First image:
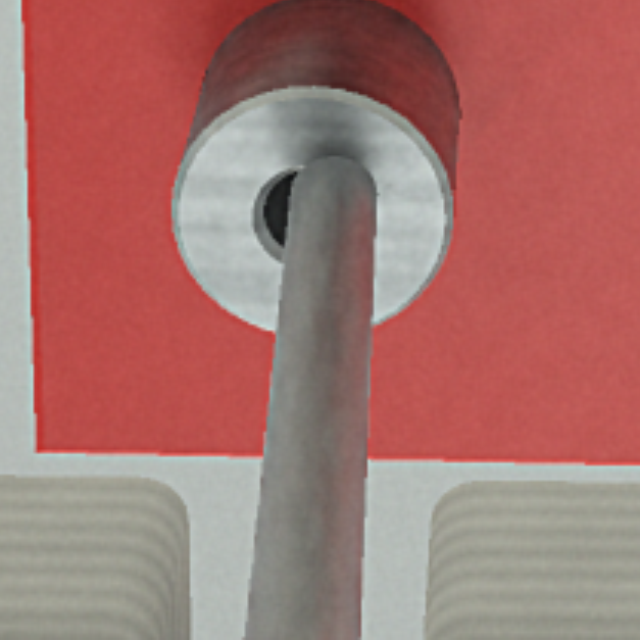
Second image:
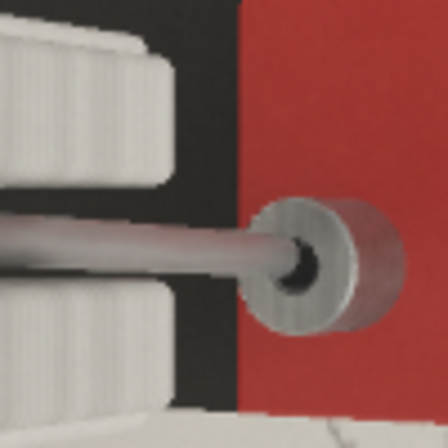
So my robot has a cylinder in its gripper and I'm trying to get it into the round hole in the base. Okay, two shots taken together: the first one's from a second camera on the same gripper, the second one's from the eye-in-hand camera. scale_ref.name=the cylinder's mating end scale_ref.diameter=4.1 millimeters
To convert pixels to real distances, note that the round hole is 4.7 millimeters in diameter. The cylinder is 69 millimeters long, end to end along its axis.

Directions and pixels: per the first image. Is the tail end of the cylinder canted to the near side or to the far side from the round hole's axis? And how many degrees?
1.3 degrees to the far side
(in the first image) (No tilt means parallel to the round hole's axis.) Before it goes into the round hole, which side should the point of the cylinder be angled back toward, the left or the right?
It should be angled back toward the right.
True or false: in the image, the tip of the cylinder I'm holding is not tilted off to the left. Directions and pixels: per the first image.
False
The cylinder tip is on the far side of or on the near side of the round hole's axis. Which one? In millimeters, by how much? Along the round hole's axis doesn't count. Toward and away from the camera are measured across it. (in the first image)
1.6 mm to the near side
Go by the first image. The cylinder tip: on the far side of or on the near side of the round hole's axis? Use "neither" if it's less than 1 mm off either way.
Near side
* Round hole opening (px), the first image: x=312, y=218
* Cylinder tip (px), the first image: x=334, y=194
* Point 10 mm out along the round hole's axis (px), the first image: x=292, y=333
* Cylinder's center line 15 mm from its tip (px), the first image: x=320, y=381
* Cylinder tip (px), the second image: x=279, y=255
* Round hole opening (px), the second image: x=293, y=266
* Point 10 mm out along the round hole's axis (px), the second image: x=240, y=268
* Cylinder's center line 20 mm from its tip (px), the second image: x=173, y=249
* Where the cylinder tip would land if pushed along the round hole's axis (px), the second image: x=280, y=255
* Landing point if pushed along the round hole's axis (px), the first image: x=334, y=192
